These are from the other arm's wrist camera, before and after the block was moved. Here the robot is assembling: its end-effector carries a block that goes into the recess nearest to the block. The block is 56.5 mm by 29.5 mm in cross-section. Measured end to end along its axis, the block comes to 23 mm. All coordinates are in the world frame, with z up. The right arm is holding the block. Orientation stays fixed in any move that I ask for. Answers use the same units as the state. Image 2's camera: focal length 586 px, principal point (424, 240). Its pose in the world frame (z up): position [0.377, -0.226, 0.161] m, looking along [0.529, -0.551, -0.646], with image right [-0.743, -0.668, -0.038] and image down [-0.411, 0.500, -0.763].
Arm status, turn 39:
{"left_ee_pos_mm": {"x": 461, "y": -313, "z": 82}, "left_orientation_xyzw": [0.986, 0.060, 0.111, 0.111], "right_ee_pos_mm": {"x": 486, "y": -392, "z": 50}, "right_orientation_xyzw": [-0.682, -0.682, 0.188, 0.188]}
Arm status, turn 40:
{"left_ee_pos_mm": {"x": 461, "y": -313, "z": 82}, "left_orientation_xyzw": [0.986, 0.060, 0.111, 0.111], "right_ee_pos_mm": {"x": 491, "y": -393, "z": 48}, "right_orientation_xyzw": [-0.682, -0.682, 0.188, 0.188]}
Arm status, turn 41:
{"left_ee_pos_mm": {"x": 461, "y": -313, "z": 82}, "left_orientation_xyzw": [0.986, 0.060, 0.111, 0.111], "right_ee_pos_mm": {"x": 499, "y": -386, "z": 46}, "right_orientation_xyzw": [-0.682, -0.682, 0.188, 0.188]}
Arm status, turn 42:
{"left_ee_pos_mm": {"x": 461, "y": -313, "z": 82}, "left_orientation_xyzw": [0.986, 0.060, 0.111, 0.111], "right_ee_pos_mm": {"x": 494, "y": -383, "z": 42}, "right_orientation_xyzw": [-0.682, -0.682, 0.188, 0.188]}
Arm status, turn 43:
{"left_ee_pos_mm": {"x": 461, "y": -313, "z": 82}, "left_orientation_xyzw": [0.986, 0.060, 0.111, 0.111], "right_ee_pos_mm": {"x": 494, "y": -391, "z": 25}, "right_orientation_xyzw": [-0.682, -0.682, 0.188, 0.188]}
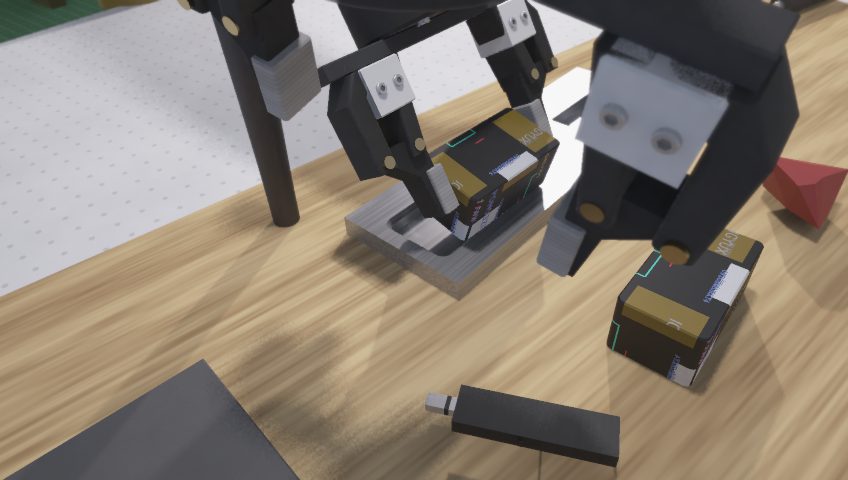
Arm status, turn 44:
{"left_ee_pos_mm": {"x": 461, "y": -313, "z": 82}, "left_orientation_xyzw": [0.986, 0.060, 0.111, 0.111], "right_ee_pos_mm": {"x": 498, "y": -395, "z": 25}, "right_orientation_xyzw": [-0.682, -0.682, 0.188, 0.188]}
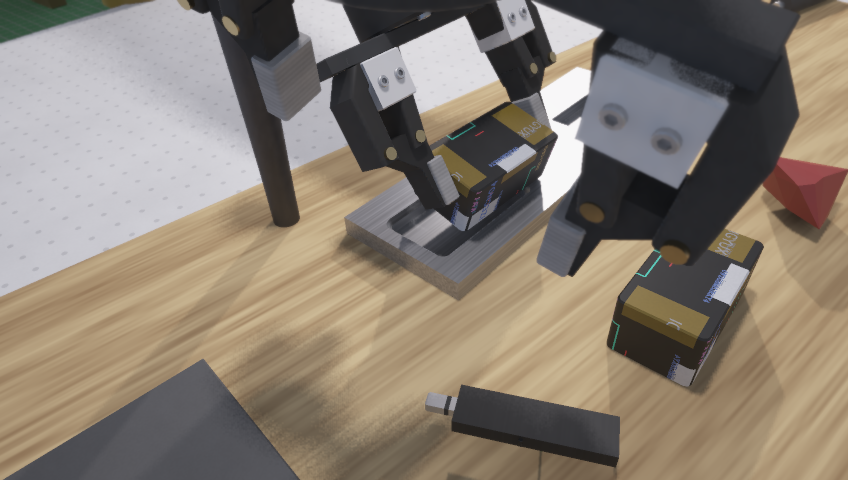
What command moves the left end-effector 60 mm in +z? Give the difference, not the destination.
{"x": 0, "y": 0, "z": 60}

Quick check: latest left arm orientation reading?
[0.986, 0.060, 0.111, 0.111]
